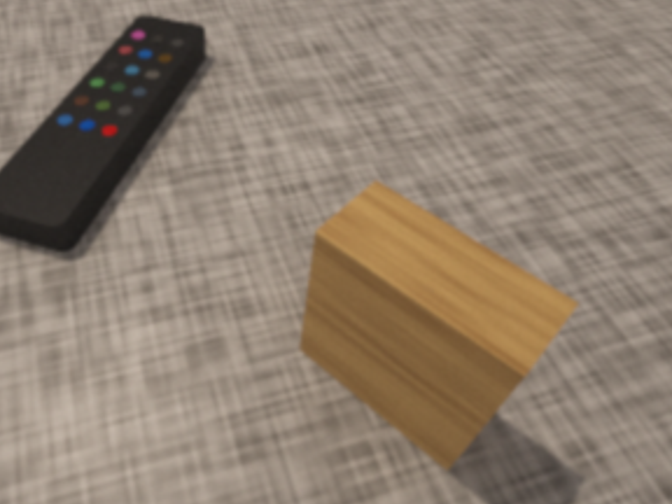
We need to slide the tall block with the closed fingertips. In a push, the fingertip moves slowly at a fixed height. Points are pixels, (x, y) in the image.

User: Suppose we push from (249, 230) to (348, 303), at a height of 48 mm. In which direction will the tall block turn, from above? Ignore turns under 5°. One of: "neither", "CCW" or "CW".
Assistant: CCW
